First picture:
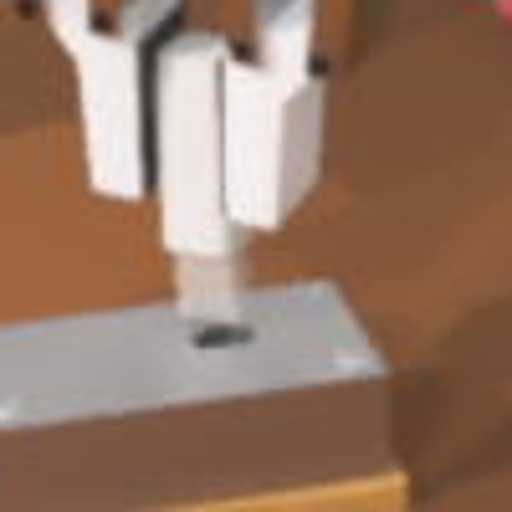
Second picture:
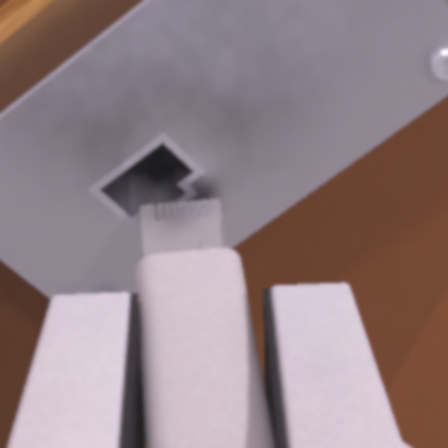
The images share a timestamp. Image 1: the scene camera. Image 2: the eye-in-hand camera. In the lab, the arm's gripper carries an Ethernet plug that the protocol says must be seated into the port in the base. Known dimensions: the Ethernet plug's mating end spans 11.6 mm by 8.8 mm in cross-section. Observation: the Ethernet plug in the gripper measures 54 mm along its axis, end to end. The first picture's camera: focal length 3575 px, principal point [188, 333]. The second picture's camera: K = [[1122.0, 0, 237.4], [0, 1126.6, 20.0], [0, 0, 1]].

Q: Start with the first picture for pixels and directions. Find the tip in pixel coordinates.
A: [214, 312]

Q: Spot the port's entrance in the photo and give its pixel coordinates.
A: [224, 339]

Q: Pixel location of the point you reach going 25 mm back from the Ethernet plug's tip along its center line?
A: [208, 191]

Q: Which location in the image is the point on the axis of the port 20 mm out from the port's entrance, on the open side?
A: [219, 242]

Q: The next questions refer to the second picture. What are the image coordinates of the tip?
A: [180, 218]

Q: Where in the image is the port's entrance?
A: [146, 180]

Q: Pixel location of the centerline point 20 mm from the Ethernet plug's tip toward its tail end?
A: [192, 315]

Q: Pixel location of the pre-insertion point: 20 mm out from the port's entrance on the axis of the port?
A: [154, 273]

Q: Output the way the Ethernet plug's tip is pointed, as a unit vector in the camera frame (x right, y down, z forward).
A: [-0.12, -0.48, 0.87]

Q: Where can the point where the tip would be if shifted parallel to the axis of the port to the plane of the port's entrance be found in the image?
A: [179, 209]

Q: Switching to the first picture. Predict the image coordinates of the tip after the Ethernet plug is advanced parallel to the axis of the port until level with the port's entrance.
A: [215, 322]

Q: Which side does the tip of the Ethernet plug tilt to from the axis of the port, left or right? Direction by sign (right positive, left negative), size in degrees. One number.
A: 0.0

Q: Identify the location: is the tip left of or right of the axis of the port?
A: left

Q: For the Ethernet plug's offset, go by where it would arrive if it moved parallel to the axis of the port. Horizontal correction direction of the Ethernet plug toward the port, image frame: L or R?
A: R

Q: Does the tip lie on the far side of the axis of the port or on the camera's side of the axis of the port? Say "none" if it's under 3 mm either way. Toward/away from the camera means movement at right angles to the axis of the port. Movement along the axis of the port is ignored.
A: far side

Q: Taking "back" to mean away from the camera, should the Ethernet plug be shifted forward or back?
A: forward

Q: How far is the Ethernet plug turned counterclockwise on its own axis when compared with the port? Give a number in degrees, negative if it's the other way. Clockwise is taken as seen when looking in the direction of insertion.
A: -37.8

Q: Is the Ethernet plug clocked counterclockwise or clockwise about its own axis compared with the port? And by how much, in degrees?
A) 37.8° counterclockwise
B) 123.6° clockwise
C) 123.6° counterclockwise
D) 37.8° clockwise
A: D
